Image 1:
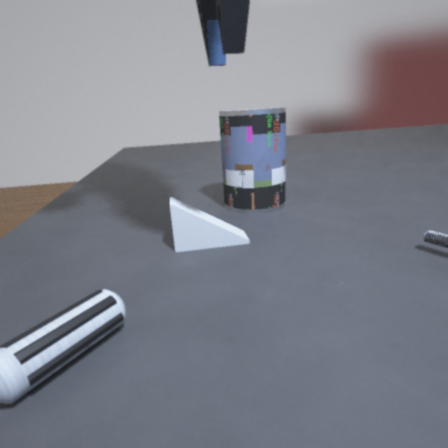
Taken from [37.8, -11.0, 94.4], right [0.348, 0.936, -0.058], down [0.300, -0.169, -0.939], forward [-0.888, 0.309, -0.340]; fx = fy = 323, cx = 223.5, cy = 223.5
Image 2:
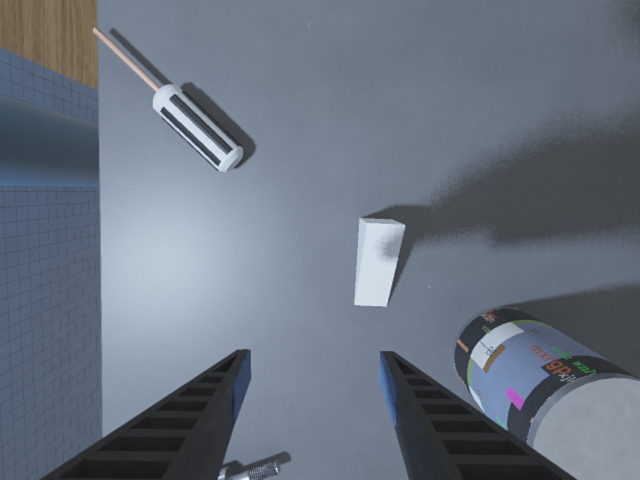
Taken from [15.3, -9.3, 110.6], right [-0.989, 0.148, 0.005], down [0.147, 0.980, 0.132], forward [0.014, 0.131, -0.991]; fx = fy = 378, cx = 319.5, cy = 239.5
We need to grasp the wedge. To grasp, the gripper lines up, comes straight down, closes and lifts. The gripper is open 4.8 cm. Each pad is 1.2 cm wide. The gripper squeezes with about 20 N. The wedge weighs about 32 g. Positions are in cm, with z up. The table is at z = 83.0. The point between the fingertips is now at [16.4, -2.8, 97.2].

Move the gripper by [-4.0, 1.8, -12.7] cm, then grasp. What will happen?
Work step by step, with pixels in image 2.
Open fingertips: [342, 297] and [409, 298]
Their height above the table: 1.5 cm
Way in: clear.
Between the pads: nothing. They close 0.2 cm short of it.
Answer: The fingers miss it, and close on air.

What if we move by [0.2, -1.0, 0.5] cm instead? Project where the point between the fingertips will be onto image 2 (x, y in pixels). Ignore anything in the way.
[304, 346]

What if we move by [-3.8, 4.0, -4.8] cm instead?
[401, 384]
